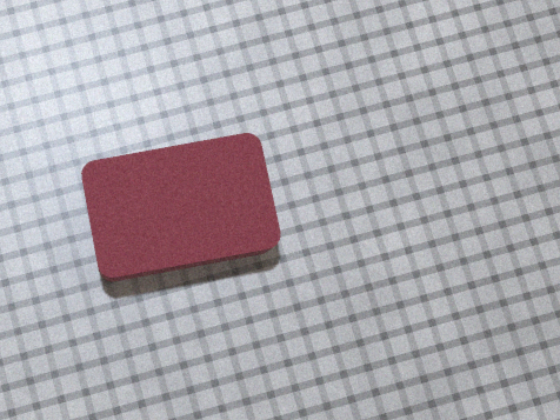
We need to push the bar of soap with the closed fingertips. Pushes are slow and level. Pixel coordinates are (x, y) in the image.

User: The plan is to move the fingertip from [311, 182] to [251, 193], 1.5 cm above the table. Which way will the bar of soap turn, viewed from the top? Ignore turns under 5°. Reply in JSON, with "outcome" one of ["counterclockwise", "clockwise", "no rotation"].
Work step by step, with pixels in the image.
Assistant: In the image, it goes mostly left.
The center of mass is at [178, 208].
The push's line passes through the center of mass.
Pushing left, through the center of mass, slides it with almost no turn.
Answer: {"outcome": "no rotation"}
